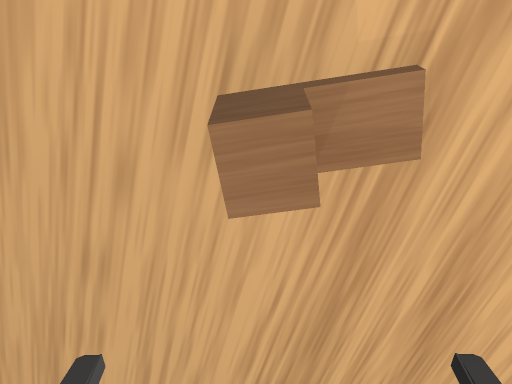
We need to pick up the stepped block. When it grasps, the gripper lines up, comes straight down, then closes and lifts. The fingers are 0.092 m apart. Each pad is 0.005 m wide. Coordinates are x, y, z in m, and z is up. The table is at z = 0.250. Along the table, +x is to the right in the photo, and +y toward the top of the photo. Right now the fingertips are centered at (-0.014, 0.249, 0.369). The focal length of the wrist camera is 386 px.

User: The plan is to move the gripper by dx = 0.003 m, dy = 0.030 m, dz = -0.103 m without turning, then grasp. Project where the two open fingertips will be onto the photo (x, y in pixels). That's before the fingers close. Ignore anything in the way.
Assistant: (176, 123) and (376, 121)

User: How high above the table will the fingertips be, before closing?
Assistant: 0.016 m

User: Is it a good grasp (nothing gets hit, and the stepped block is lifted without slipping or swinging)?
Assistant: Yes.

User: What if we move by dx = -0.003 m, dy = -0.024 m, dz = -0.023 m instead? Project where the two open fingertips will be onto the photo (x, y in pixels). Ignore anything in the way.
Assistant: (131, 350) and (397, 349)

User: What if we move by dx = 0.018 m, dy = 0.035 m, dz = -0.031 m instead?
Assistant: (178, 188) and (495, 186)
